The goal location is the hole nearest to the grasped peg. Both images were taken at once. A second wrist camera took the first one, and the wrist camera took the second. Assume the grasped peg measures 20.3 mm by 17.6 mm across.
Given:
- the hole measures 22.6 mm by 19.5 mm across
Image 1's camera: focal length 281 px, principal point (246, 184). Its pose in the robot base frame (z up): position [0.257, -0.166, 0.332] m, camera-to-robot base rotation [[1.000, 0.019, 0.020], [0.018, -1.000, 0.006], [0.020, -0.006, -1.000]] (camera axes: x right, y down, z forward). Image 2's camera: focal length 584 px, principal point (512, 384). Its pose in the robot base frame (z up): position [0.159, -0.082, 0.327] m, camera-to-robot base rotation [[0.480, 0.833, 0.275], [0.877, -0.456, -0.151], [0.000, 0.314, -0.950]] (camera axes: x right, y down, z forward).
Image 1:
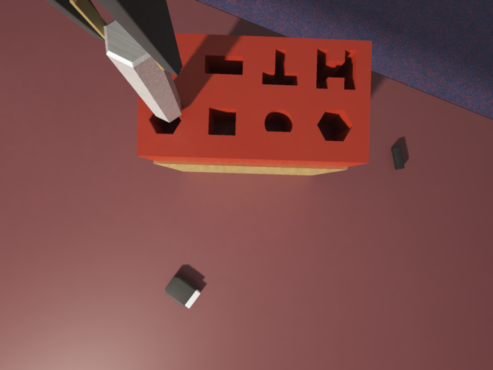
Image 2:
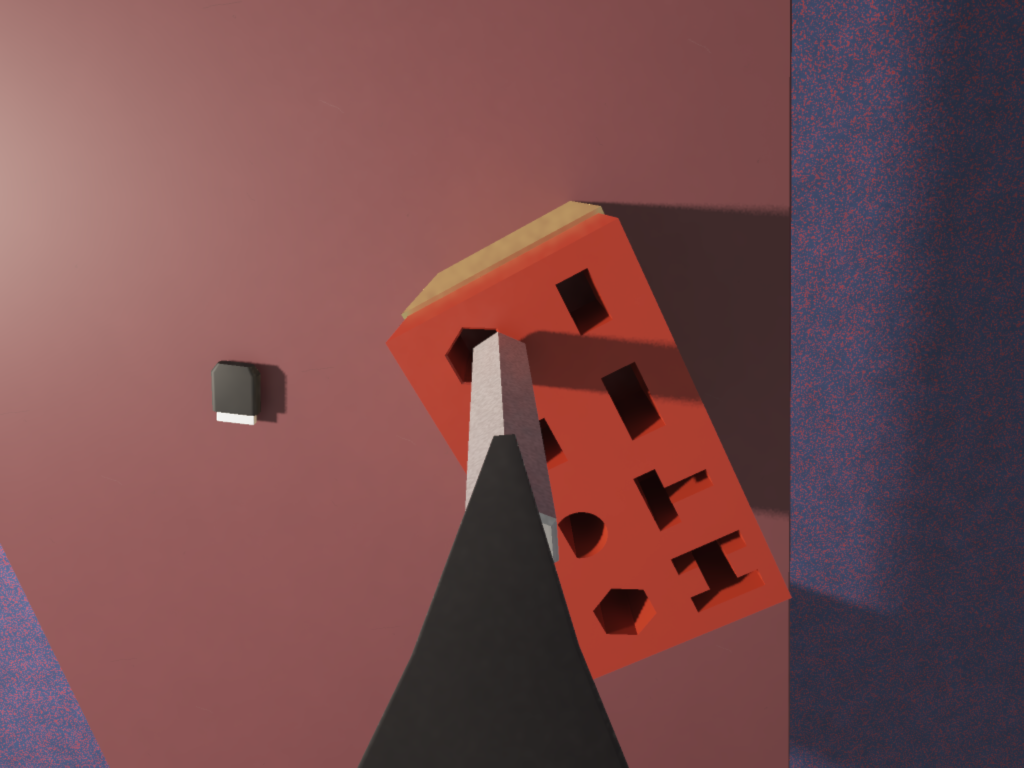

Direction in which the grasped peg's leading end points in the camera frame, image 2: [-0.04, -0.41, 0.91]
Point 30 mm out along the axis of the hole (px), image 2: (473, 383)
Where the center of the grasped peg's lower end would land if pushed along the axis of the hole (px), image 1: (169, 110)
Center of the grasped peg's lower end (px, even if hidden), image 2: (500, 358)
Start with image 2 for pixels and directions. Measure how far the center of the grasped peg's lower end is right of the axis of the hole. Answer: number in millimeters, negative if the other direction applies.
7.4
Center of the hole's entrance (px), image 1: (165, 119)
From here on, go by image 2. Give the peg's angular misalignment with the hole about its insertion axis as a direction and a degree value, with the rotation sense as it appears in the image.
clockwise 23 deg
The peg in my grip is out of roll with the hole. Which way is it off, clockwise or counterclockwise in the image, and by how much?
Clockwise, by 23°.
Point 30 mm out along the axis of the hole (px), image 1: (151, 107)
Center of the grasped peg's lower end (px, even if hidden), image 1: (168, 108)
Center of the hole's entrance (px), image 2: (479, 356)
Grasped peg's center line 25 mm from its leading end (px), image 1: (162, 98)
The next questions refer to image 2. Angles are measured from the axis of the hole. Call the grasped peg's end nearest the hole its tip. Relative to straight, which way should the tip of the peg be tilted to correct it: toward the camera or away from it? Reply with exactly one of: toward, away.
away
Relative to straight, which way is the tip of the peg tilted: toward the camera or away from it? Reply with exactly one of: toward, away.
toward
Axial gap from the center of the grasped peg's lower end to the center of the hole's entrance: 3.9 mm
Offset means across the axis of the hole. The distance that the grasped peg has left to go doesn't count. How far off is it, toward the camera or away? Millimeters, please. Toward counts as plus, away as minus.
+1.6 mm
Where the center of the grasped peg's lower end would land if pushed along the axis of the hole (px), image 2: (500, 355)
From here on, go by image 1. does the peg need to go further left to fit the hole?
yes
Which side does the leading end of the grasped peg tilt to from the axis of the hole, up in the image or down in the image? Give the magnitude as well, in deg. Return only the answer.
1° up
